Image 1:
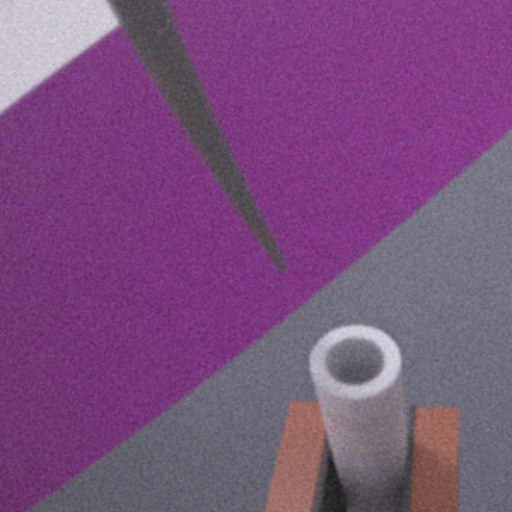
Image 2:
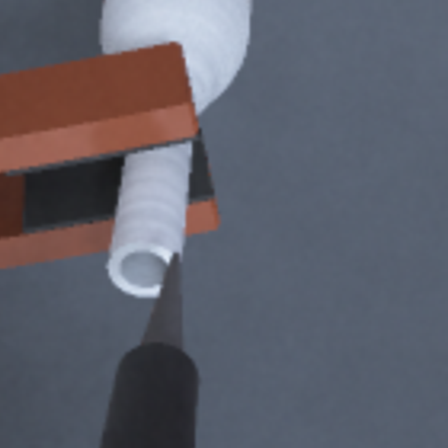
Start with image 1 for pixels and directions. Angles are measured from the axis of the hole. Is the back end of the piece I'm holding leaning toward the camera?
No.
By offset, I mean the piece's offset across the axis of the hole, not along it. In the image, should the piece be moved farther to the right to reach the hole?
Yes
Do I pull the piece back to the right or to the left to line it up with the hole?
right
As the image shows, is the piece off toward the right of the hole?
No
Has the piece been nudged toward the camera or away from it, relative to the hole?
Away from it
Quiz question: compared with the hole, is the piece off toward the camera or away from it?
Away from it
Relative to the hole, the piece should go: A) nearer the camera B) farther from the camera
A
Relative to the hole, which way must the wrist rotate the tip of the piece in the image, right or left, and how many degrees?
Left, 17 degrees
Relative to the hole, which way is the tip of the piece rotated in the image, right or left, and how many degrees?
Right, 17 degrees
